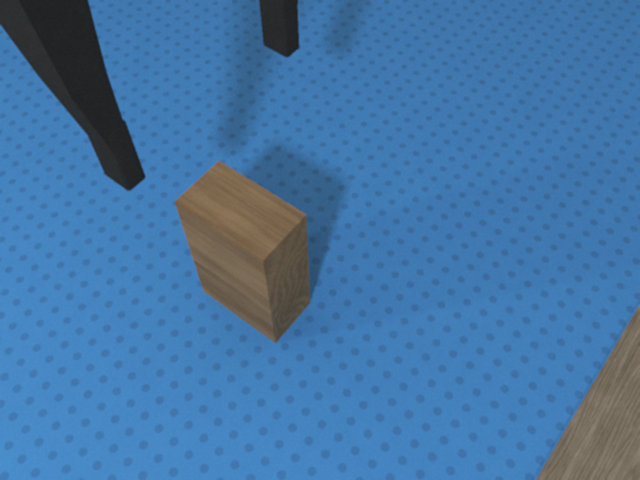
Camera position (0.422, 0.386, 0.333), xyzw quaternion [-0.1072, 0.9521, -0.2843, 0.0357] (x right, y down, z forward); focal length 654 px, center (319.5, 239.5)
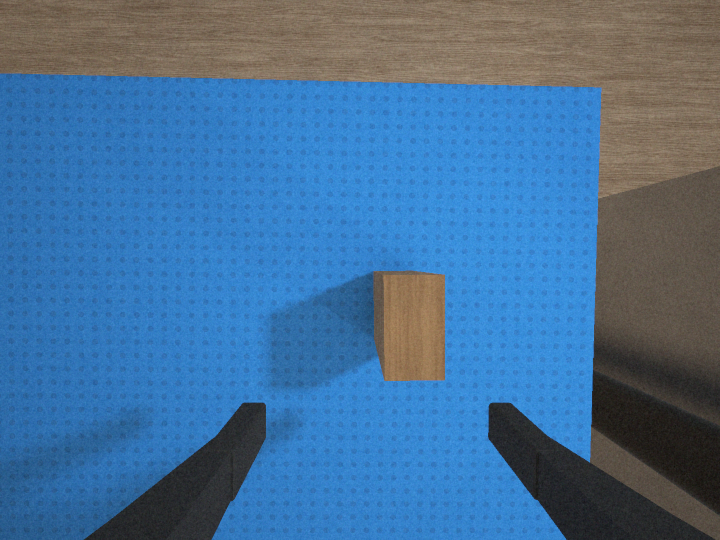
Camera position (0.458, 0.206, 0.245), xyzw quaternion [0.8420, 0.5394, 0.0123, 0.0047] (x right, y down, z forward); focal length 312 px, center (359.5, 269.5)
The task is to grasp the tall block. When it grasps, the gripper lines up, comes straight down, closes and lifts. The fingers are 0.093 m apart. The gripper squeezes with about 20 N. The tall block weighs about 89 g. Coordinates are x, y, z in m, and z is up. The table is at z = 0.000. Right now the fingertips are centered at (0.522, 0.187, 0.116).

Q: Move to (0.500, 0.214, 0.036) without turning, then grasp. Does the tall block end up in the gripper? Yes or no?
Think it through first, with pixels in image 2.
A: Open fingertips: (323, 315) and (460, 316)
Their height above the table: 0.036 m
Way in: clear.
The fingers overlap it by 0.052 m from their tips.
Width at the pads: 0.031 m
Once gripped, the pads press on it head-on.
Weight: about 89 g
Center of mass: (401, 314), 0.003 m horizontally from the middle of where it's gripped
The pads can hold that.
Answer: Yes

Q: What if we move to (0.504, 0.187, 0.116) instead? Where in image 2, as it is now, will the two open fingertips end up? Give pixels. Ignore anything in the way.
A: (247, 382) and (470, 382)

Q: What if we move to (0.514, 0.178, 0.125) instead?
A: (229, 423) and (467, 423)

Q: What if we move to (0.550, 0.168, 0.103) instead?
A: (262, 478) and (462, 477)

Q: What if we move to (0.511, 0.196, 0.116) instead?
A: (274, 390) and (496, 390)

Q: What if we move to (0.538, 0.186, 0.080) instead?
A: (296, 415) and (469, 415)

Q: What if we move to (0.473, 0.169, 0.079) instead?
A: (216, 318) and (391, 319)

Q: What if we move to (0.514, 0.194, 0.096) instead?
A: (284, 380) and (476, 380)

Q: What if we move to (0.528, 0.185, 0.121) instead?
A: (264, 443) and (494, 443)
